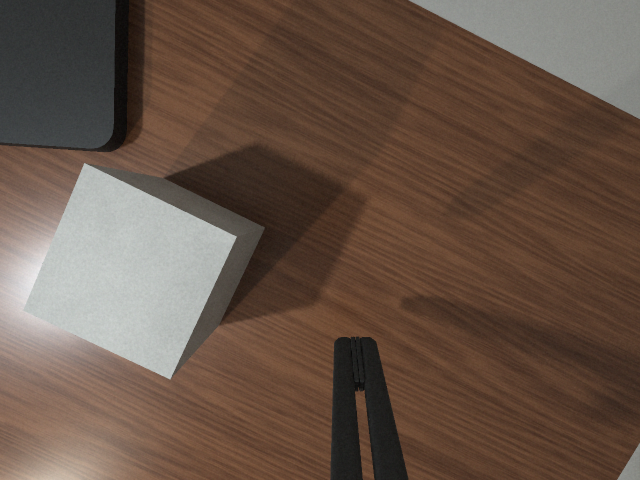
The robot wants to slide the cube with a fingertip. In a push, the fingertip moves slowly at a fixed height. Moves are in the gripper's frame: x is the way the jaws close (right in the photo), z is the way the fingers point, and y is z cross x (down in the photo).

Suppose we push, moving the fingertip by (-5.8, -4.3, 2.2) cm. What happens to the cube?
It slides, and turns counterclockwise by about 40° (seen from above).
